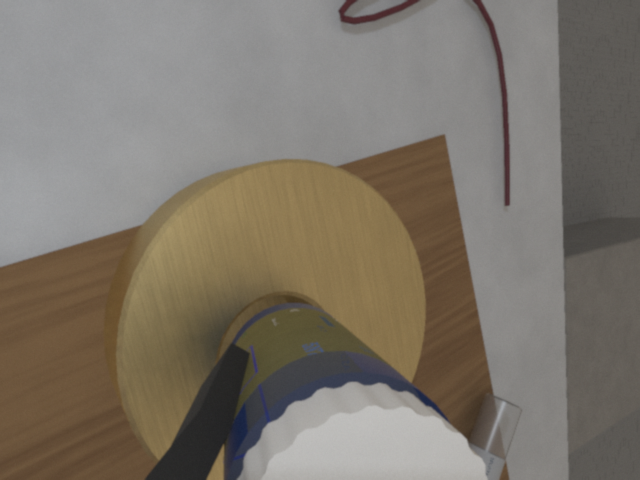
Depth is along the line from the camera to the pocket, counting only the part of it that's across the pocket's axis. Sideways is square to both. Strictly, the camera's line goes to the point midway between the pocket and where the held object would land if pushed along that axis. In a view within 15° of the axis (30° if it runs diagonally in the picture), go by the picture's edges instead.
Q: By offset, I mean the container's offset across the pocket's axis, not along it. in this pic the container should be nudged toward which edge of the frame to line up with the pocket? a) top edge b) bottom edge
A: a
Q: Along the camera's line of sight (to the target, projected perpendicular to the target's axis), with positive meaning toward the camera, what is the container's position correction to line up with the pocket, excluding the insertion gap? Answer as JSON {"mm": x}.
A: {"mm": -1.0}
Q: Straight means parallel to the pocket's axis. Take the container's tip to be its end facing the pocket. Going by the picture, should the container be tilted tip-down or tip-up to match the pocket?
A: tip-down
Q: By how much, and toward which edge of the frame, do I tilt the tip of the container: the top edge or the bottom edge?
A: 10° toward the bottom edge
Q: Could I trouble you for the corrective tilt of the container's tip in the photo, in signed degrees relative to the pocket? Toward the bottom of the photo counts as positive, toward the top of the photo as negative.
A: +10°
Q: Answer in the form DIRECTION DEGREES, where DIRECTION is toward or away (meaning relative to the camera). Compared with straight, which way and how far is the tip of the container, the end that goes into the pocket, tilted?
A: away 18
